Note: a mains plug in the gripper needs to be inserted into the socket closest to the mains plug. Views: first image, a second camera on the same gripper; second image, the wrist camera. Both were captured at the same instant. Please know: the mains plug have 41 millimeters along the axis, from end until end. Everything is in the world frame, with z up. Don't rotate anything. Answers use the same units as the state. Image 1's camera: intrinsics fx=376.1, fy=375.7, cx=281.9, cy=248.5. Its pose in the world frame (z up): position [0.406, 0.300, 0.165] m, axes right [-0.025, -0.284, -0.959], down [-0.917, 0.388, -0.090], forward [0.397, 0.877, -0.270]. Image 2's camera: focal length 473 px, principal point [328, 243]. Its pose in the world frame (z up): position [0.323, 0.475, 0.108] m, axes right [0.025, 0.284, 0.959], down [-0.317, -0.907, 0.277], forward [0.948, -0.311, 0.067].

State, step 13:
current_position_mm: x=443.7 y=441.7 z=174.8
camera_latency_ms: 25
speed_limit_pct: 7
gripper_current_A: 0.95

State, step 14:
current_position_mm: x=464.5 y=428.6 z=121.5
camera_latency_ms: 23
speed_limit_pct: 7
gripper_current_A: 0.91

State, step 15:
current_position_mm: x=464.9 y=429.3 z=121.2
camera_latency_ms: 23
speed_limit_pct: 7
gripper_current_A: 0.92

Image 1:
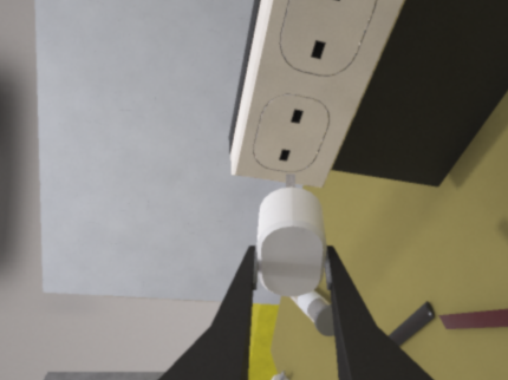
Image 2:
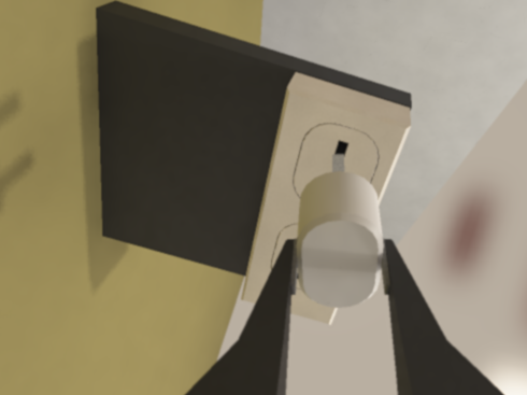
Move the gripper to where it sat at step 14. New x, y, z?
x=464.5 y=428.6 z=121.5

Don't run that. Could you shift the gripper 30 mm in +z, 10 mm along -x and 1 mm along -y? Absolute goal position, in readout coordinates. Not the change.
x=454.9 y=428.3 z=151.2
